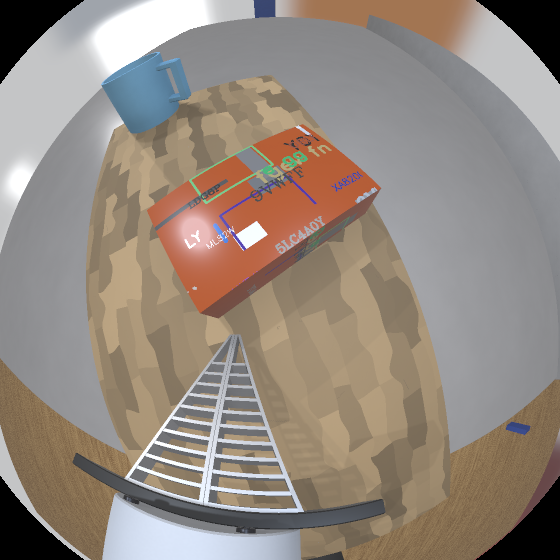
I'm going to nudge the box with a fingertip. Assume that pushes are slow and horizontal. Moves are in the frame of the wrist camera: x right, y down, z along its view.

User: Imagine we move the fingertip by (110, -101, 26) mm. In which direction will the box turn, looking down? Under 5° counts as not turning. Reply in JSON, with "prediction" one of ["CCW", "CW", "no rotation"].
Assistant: {"prediction": "no rotation"}

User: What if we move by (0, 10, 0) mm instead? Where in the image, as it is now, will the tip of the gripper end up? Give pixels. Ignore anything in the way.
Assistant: (236, 353)

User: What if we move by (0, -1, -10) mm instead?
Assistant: (232, 342)

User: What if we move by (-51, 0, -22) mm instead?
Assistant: (141, 341)

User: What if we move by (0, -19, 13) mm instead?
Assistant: (239, 304)

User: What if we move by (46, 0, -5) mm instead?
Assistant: (317, 341)
